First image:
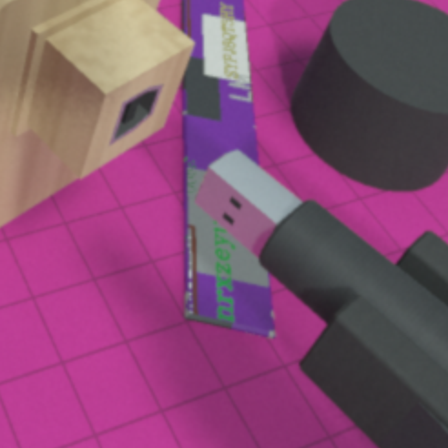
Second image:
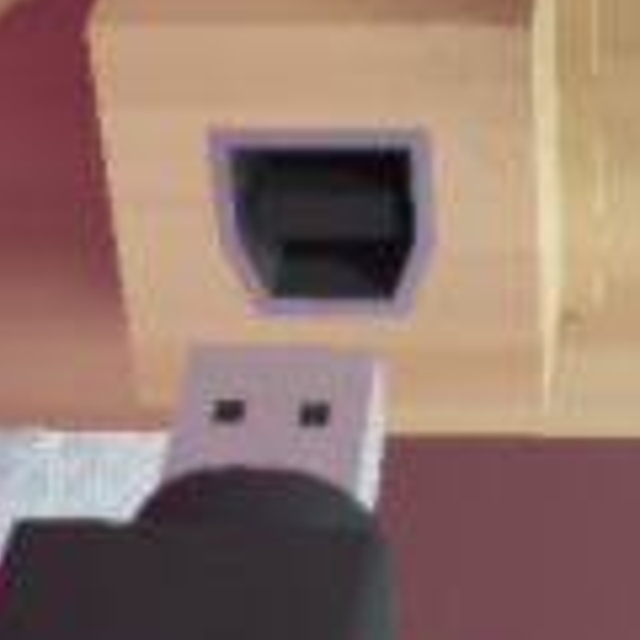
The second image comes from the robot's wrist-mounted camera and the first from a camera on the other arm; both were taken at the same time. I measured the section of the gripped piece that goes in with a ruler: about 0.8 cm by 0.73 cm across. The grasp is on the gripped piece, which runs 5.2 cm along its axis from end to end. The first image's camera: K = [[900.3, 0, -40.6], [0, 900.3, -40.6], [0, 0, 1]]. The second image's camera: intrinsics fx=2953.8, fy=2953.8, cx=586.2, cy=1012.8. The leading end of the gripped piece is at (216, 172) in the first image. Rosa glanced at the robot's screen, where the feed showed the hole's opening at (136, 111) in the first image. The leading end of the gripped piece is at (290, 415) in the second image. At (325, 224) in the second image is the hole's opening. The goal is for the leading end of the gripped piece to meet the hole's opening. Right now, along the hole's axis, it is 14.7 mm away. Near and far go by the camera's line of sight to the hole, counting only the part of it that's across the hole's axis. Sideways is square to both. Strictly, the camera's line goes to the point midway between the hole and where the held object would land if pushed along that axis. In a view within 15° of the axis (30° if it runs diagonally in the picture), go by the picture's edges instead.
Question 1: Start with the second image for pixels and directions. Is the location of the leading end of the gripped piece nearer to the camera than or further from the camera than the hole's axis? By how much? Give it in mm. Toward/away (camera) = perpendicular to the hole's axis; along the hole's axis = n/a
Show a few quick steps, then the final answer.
The second image: leading end at (290, 415), hole at (325, 224)
The first image: leading end at (216, 172), hole at (136, 111)
Let g be the gap along the axis, d the offset away from the second image's camera, and s the offset to the right in the second image
s ≈ 0.6 mm
In the second image it looks 8.2 mm out along the axis: 0.47 g + 0.88 d = 8.2
In the first image it looks 14.0 mm out along the axis: 0.94 g + 0.29 d - 0.19 s = 14.0
Solving: g = 14.5 mm, d = 1.6 mm
Final answer: Further, 1.6 mm

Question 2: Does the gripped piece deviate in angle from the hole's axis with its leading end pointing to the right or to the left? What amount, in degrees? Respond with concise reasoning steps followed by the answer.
Leading end at (290, 415)
10 mm back along its center line: (266, 547)
If it were straight, that would be at (259, 542)
The difference has a component of 8.3 px to the right
At about 24.74 px/mm, that's 8.3 / 24.74 = 0.3 mm
Its rear end leans asin(0.3 / 10) = 2° that way, so its leading end points to the left
Final answer: Left, 2 degrees
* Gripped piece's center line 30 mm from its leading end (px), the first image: (402, 329)
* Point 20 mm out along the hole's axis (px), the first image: (237, 203)
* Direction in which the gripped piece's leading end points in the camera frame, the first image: [-0.62, -0.53, 0.58]
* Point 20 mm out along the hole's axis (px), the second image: (268, 450)
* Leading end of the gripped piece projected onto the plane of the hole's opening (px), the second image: (330, 253)
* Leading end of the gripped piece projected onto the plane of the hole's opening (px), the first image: (143, 107)

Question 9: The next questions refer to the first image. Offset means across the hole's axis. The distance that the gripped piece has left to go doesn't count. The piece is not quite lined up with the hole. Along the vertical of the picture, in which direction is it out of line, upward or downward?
Upward

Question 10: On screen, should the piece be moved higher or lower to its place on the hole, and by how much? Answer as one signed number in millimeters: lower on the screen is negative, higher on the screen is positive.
-1.2 mm

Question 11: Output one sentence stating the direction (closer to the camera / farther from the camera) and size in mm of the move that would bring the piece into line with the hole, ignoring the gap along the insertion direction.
Move it 0.9 mm closer to the camera.

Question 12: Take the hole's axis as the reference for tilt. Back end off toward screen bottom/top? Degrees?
Toward screen top, 2°

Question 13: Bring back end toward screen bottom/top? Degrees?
Toward screen bottom, 2°
